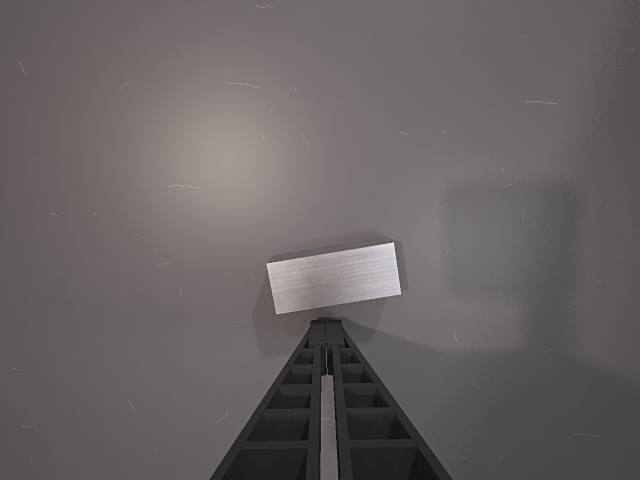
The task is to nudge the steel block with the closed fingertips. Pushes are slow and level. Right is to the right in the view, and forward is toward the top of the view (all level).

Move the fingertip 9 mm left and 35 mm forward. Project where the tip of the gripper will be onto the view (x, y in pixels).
[307, 261]

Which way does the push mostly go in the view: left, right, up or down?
up

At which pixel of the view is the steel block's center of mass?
[333, 273]

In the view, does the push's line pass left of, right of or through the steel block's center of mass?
Left of it

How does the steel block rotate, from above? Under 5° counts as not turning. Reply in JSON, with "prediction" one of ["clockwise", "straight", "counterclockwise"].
{"prediction": "clockwise"}

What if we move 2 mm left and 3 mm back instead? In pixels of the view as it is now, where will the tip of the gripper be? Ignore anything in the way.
[322, 340]
